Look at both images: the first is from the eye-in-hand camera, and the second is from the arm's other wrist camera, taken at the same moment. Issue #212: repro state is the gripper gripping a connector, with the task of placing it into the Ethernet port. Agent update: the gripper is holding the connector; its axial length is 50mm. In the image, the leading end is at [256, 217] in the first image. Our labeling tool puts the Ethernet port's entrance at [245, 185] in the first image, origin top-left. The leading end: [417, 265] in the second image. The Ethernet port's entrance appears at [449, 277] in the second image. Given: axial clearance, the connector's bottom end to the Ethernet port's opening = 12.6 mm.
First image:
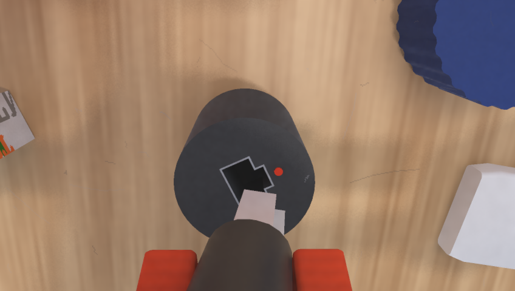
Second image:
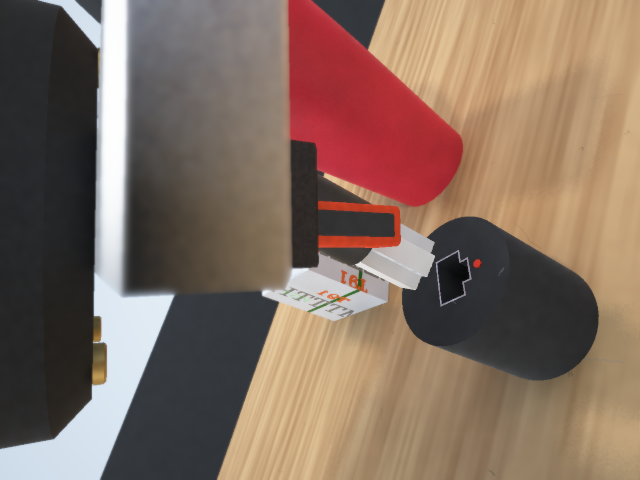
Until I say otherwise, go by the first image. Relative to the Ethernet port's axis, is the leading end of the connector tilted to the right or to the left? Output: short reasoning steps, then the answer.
Leading end at [256, 217]
20 mm back along its center line: [245, 272]
If it were straight, that would be at [260, 281]
The difference has a component of 15.1 px to the left
At about 6.4 px/mm, that's 15.1 / 6.4 = 2.4 mm
Its rear end leans asin(2.4 / 20) = 7° that way, so its leading end points to the right
Answer: right

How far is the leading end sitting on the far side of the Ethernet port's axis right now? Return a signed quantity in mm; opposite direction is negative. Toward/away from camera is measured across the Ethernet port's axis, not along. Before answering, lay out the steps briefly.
The first image: leading end at [256, 217], Ethernet port at [245, 185]
The second image: leading end at [417, 265], Ethernet port at [449, 277]
Let g be the gap along the axis, d the offset away from the first image's camera, and s the offset to the right in the first image
s ≈ 2.2 mm
In the first image it looks 6.6 mm out along the axis: 0.43 g + 0.9 d - 0.03 s = 6.6
In the second image it looks 7.4 mm out along the axis: 0.73 g - 0.23 d - 0.64 s = 7.4
Solving: g = 12.5 mm, d = 1.4 mm
Answer: 1.4

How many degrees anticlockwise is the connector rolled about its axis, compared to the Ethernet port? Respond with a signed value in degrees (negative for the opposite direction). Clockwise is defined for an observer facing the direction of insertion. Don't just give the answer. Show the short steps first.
Across its leading end, its midline runs from [236, 214] to [278, 220]
Matched to the Ethernet port, that would run from [237, 224] to [276, 209]
So it's rolled about 31° clockwise
Answer: -31

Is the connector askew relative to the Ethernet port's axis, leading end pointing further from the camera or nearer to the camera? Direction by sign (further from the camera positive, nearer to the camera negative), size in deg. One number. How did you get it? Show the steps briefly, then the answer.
If it were straight, the connector would be seen about 30° from end-on
It's seen about 26° from end-on
Its rear end leans 30 - 26 = 4° nearer to the camera, so its leading end points further from the camera
Answer: 4
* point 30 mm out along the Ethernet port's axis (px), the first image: [246, 264]
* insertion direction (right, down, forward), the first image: [-0.02, -0.33, 0.95]
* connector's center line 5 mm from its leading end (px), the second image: [400, 256]
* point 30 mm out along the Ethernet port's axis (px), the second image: [353, 232]
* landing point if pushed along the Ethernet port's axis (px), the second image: [455, 283]
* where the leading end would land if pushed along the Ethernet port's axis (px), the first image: [255, 190]

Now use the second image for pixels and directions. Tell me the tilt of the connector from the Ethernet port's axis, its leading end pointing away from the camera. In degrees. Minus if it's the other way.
-8

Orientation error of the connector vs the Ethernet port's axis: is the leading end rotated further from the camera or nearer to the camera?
nearer
